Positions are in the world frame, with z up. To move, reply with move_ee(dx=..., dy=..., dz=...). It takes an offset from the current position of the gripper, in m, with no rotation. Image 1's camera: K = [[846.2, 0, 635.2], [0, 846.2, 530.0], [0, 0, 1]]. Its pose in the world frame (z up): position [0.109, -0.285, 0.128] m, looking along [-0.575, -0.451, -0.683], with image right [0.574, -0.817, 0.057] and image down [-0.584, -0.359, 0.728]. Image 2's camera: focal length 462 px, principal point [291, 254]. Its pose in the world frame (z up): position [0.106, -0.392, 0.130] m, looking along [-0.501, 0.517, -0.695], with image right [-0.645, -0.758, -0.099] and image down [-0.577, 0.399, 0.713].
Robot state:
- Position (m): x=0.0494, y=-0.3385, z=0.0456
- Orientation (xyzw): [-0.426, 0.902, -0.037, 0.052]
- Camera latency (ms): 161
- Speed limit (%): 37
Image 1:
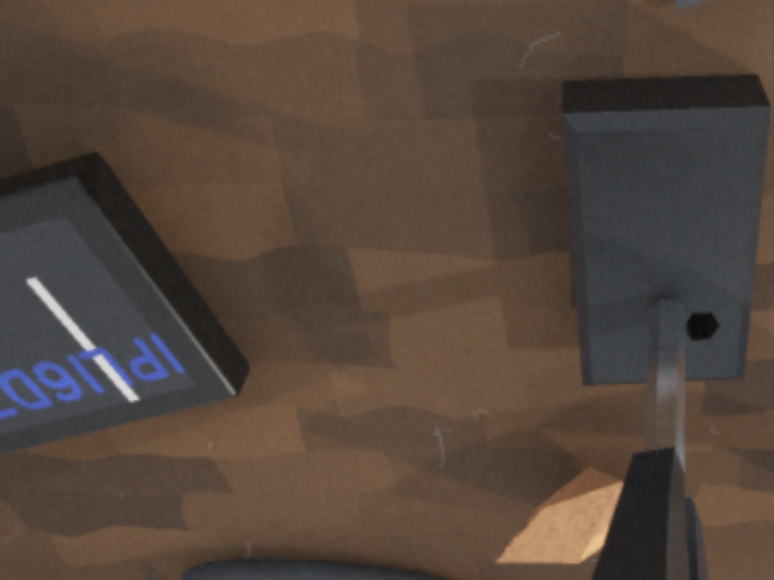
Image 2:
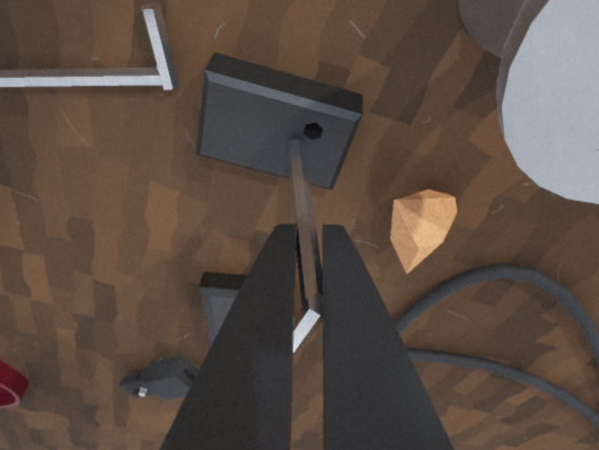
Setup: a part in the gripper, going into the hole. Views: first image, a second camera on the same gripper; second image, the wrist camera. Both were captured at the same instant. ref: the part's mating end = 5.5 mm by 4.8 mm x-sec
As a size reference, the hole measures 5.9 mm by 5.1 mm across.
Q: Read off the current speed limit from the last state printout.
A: 37%
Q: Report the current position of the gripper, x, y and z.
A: x=0.0494, y=-0.3385, z=0.0456
